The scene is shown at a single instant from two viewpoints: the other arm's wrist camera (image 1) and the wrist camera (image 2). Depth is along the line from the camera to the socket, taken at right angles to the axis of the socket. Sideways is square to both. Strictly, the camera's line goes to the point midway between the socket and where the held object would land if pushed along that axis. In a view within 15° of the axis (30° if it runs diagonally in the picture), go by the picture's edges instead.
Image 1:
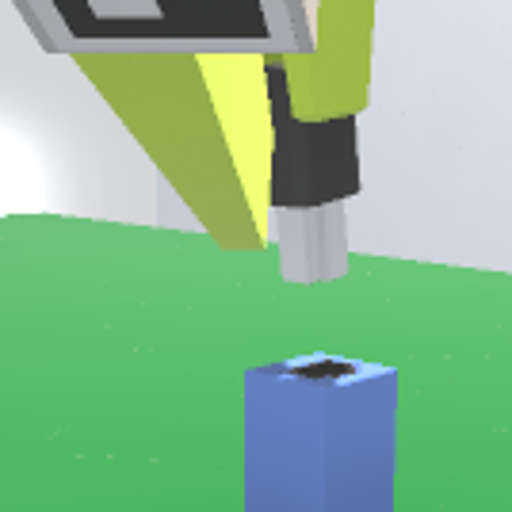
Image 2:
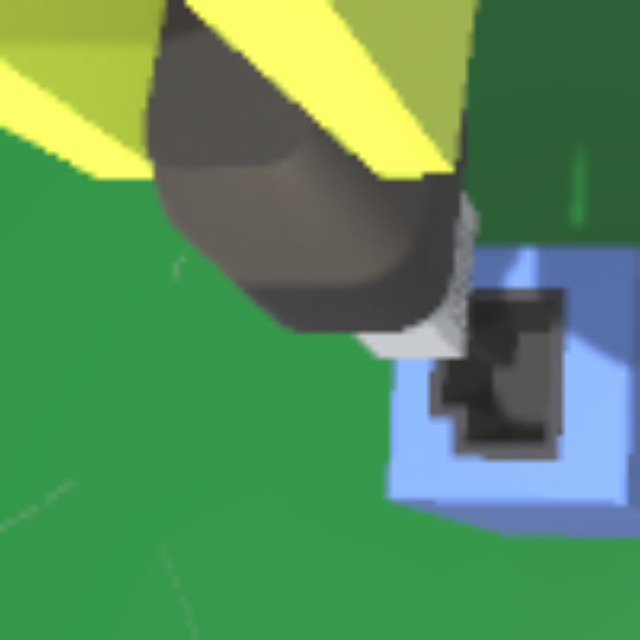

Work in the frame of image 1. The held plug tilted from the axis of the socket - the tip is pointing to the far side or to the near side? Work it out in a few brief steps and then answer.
If it were straight, the held plug would be seen about 82° from end-on
It's seen about 75° from end-on
Its back end leans 82 - 75 = 7° to the near side, so its tip points to the far side
=> far side
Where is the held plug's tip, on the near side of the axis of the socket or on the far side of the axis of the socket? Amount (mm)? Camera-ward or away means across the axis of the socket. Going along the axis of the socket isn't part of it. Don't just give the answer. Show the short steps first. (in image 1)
Image 1: tip at (316, 275), socket at (322, 369)
Image 2: tip at (429, 286), socket at (509, 372)
Let g be the gap along the axis, d the offset away from image 1's camera, and s the offset to the right in image 1
s ≈ -1.4 mm
In image 1 it looks 17.9 mm out along the axis: 0.97 g + 0.23 d = 17.9
In image 2 it looks 8.5 mm out along the axis: 0.3 g - 0.89 d + 0.33 s = 8.5
Solving: g = 19.3 mm, d = -3.6 mm
=> near side, 3.6 mm
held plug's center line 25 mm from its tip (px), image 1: (304, 143)
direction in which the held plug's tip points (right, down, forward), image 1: [0.04, 0.95, 0.32]
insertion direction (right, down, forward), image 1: [-0.04, 0.98, 0.19]
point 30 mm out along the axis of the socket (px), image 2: (397, 307)
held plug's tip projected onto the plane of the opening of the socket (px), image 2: (497, 330)
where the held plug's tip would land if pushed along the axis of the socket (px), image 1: (314, 373)
